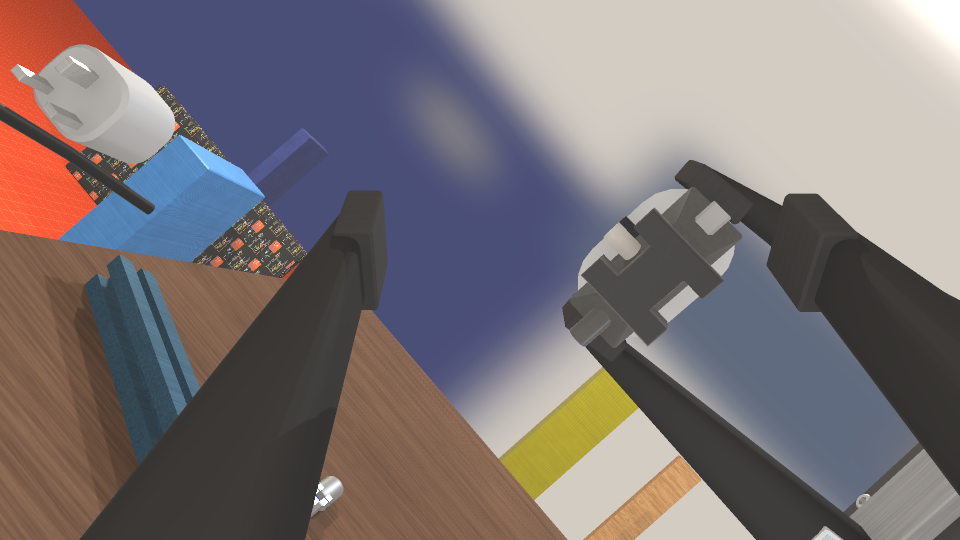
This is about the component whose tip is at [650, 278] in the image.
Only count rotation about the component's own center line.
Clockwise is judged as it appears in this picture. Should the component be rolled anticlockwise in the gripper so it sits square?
yes

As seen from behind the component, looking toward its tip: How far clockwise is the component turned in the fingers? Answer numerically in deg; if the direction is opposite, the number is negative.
-7

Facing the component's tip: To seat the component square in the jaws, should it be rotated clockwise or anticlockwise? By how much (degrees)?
anticlockwise, 7 deg
